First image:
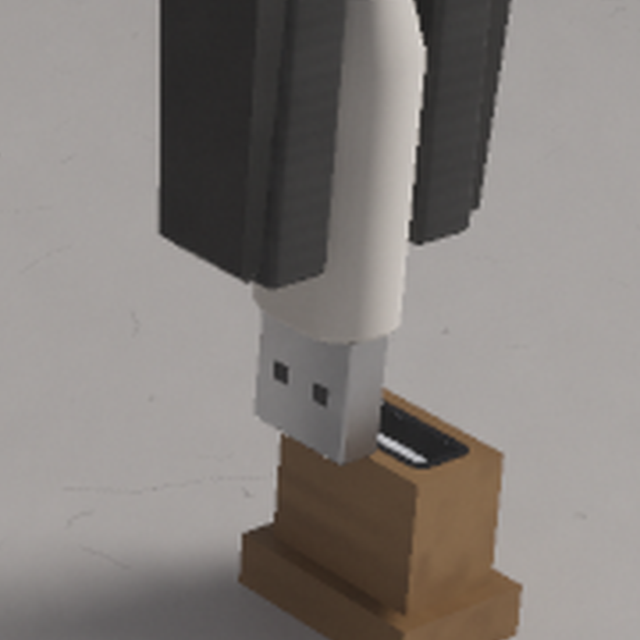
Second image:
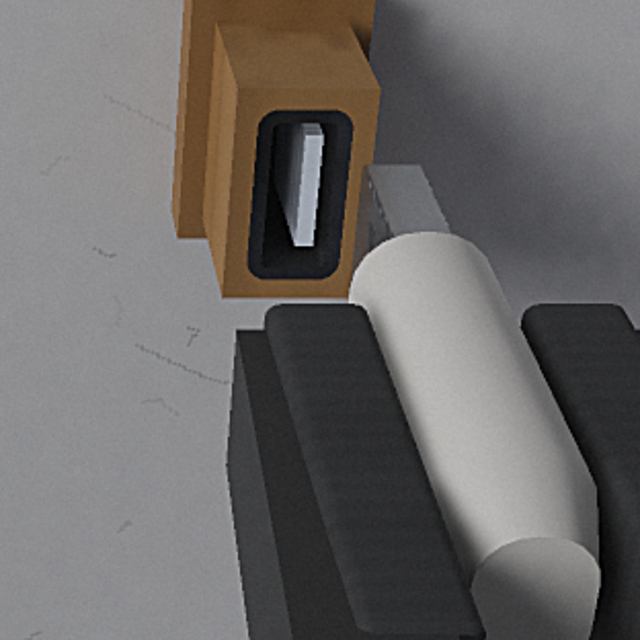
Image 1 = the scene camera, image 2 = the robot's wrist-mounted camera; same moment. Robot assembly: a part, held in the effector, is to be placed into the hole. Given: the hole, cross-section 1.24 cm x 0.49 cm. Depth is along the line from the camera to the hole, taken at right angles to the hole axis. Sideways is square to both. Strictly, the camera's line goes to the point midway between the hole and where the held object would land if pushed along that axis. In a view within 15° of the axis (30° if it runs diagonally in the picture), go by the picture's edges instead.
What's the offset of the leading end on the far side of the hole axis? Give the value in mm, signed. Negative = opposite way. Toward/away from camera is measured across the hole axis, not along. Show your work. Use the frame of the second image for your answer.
The second image: leading end at (383, 232), hole at (299, 196)
The first image: leading end at (314, 435), hole at (392, 430)
Let g be the gap along the axis, d the offset away from the second image's camera, and s the offset to the right in the second image
s ≈ 5.0 mm
In the second image it looks 4.7 mm out along the axis: 0.5 g + 0.87 d - 0.03 s = 4.7
In the first image it looks -1.0 mm out along the axis: 0.89 g + 0.17 d - 0.41 s = -1.0
Solving: g = 0.1 mm, d = 5.5 mm
Final answer: 5.5
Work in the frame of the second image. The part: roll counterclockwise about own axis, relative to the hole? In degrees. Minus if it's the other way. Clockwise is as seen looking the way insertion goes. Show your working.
Across its leading end, its midline runs from (354, 232) to (413, 232)
Matched to the hole, that would run from (354, 232) to (413, 233)
So it's rolled about 0°
Final answer: 0
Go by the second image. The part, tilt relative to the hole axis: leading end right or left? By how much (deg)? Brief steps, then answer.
Leading end at (383, 232)
30 mm back along its center line: (475, 466)
If it were straight, that would be at (481, 466)
The difference has a component of 4.8 px left
At about 16.27 px/mm, that's 4.8 / 16.27 = 0.3 mm
Its tail end leans asin(0.3 / 30) = 1° that way, so its leading end points right
Final answer: 1° right
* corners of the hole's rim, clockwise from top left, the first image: (326, 411), (366, 398), (459, 450), (419, 464)
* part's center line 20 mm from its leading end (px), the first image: (333, 229)
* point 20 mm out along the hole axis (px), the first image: (410, 227)
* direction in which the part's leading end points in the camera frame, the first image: [-0.10, 0.95, 0.30]
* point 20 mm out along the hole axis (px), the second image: (347, 337)
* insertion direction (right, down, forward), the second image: [0.00, -0.44, 0.90]
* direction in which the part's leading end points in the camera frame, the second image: [0.01, -0.44, 0.90]
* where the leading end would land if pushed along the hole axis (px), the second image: (383, 231)
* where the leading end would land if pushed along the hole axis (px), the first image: (314, 437)
